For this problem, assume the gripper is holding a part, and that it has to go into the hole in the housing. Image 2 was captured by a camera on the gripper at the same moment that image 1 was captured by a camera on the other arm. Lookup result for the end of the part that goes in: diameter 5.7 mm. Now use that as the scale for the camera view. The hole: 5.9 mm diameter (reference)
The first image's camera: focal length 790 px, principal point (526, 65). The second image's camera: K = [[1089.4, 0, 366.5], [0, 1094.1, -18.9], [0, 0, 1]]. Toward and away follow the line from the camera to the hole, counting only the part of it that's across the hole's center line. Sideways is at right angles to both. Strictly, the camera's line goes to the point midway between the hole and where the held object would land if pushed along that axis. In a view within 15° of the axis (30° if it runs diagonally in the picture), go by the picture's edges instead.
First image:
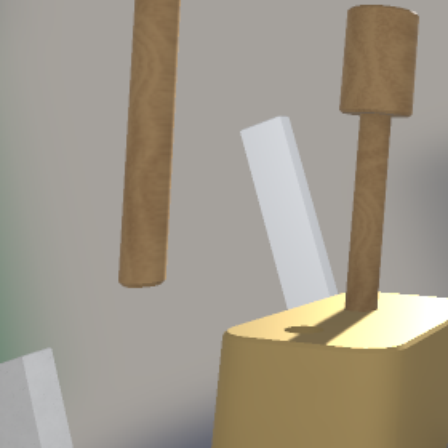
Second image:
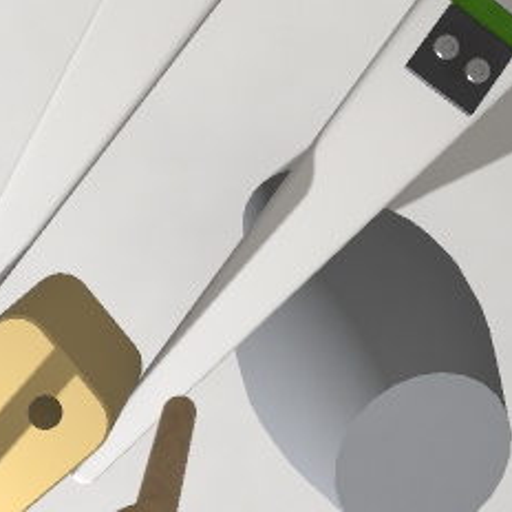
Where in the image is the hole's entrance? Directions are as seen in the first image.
(304, 329)
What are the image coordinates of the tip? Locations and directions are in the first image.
(142, 284)
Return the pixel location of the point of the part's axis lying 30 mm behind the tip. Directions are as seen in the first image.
(154, 57)
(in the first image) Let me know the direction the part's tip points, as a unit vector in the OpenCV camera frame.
[-0.01, 0.99, -0.11]
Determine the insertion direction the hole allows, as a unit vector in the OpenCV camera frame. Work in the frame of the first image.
[-0.05, 0.99, -0.14]
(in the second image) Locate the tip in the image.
(179, 411)
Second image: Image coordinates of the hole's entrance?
(45, 412)
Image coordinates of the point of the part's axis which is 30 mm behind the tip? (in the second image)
(160, 489)
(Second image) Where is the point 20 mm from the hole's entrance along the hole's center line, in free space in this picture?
(10, 459)
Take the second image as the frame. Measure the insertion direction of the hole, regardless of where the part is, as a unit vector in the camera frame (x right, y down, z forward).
[-0.03, 0.03, 1.00]
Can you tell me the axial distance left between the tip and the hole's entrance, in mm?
8.0 mm
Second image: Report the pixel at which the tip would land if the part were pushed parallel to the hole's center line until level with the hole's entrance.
(186, 394)
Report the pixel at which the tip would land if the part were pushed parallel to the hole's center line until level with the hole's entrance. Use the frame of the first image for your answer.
(134, 348)
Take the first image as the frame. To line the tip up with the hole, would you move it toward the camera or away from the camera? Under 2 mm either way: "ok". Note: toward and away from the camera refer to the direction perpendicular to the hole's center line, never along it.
away
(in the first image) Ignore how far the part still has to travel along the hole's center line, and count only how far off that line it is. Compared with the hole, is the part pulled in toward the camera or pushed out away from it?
Pulled in
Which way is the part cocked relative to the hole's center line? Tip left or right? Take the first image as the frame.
right
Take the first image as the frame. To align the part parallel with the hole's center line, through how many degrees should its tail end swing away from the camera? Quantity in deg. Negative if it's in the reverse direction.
+1.0
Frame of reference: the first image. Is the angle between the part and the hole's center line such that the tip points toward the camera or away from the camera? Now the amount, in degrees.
away, 1.0°
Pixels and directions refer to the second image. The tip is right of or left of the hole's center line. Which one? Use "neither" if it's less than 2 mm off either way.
right
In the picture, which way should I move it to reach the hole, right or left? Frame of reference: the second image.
left
